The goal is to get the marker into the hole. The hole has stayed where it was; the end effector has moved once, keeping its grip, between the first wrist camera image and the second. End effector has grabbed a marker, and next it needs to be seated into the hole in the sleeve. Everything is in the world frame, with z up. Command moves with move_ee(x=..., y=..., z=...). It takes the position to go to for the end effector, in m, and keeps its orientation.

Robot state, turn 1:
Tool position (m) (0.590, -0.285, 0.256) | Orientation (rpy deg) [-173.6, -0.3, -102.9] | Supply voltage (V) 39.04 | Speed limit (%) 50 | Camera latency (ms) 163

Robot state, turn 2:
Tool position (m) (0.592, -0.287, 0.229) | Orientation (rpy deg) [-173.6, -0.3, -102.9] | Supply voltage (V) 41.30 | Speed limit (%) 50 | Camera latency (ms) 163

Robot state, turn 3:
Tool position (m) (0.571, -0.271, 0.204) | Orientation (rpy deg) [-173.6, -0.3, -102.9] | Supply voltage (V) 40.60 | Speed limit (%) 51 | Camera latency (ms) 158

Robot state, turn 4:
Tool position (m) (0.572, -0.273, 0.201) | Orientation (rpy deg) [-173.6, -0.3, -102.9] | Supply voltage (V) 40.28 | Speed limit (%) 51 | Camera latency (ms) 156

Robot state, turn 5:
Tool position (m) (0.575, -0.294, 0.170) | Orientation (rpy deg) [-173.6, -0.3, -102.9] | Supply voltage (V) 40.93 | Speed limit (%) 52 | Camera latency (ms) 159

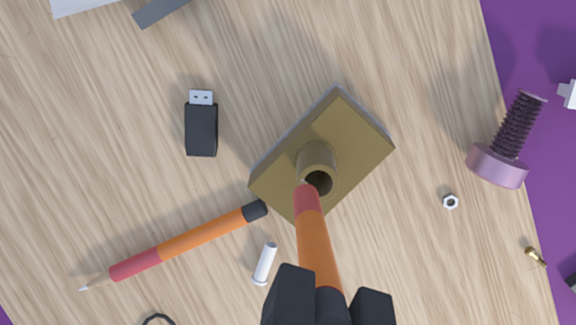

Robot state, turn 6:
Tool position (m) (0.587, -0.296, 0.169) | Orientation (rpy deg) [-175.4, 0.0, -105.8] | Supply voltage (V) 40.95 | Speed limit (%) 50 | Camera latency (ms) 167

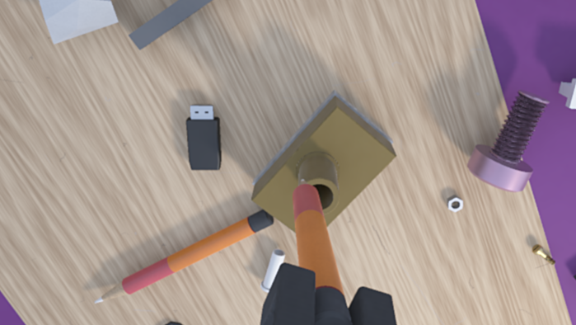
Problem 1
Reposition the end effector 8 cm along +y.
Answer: move_ee(x=0.587, y=-0.216, z=0.169)

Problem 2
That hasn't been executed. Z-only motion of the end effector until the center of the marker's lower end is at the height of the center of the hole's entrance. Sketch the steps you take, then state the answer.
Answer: Now at (0.587, -0.296, 0.169)
Move by (0.000, 0.000, -0.004)
x: 0.587 + 0.000 = 0.587
y: -0.296 + 0.000 = -0.296
z: 0.169 - 0.004 = 0.165
Answer: move_ee(x=0.587, y=-0.296, z=0.165)
